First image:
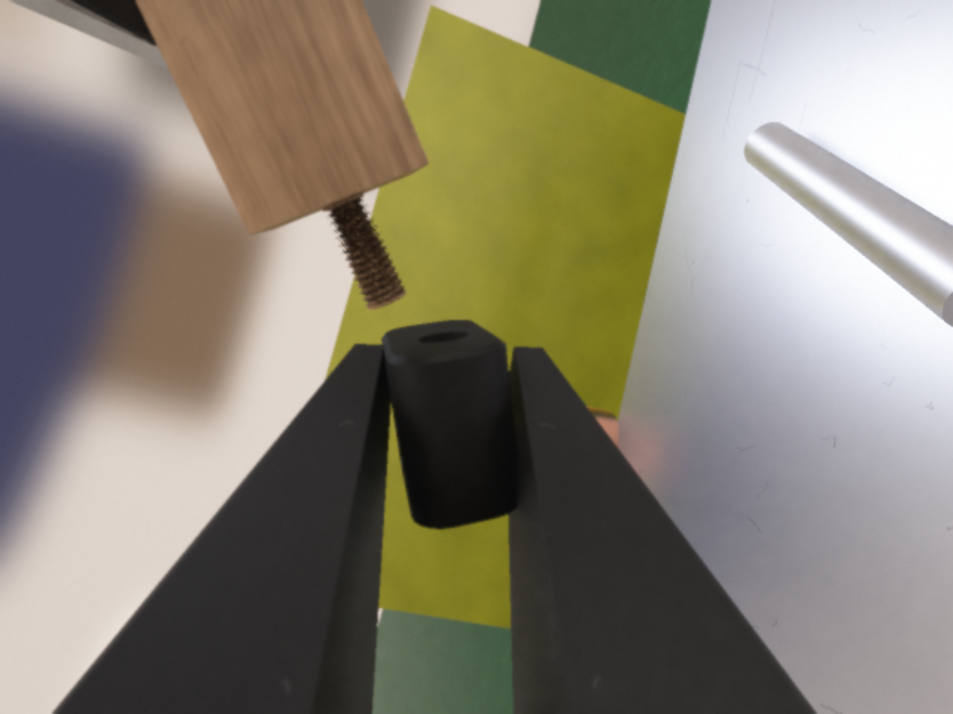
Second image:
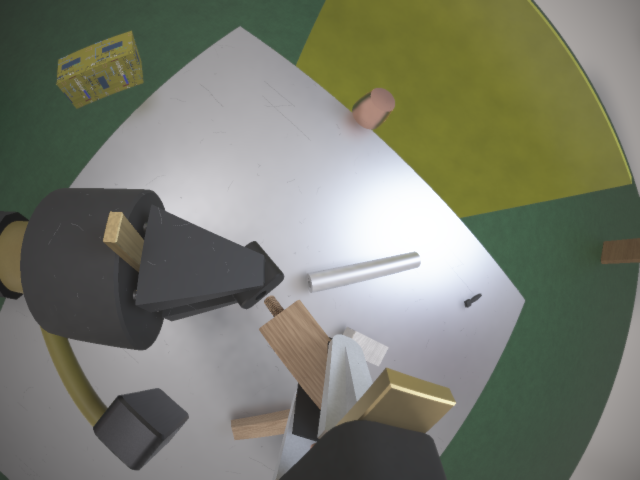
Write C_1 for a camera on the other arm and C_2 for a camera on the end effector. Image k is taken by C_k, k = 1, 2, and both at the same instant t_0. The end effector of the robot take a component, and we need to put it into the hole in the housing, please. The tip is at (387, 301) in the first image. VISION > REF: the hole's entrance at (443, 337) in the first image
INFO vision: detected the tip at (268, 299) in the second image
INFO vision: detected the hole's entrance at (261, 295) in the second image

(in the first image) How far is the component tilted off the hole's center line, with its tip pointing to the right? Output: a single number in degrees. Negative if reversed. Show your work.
Tip at (387, 301)
30 mm back along its center line: (284, 70)
If it were straight, that would be at (351, 61)
The difference has a component of 65.9 px to the left
At about 8.4 px/mm, that's 65.9 / 8.4 = 7.8 mm
Its back end leans asin(7.8 / 30) = 15° that way, so its tip points to the right
Answer: 15

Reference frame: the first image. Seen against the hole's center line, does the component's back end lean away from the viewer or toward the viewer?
toward
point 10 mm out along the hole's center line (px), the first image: (433, 264)
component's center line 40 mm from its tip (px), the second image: (320, 367)
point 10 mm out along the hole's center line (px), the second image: (273, 310)
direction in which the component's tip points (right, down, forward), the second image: [-0.60, -0.61, 0.52]
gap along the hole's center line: 5.8 mm
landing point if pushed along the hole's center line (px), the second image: (261, 290)
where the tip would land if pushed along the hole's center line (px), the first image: (393, 342)
